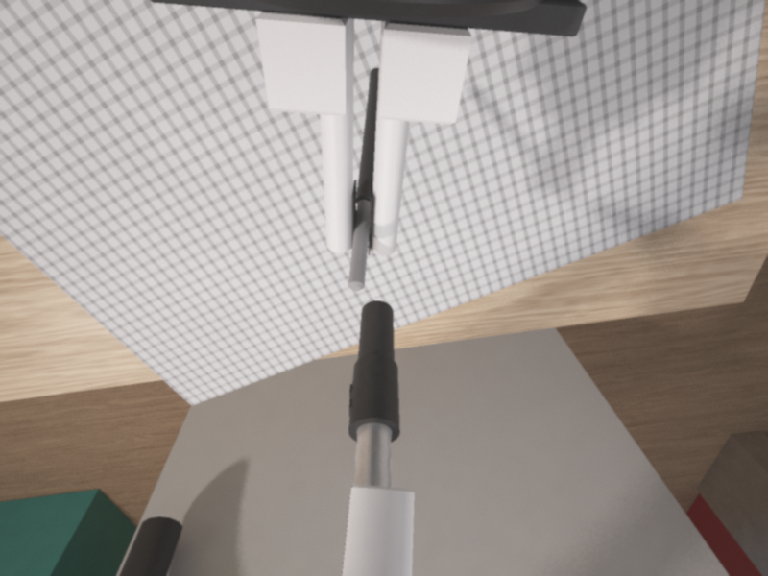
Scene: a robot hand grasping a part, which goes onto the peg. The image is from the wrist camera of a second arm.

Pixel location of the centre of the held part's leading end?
(377, 311)
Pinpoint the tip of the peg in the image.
(356, 288)
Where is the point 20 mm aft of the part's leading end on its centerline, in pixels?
(376, 364)
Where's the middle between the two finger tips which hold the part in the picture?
(378, 490)
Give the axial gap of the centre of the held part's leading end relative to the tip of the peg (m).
0.0092
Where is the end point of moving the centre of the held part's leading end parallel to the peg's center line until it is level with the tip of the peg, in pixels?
(379, 285)
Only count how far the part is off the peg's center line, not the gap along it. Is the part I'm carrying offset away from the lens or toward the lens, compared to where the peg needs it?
It's offset toward the lens.
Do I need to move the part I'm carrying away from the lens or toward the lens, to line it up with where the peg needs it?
I need to move it away from the lens.
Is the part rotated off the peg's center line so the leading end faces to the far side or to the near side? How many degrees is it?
21° to the far side
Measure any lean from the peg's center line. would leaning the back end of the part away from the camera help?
yes
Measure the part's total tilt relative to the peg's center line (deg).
21
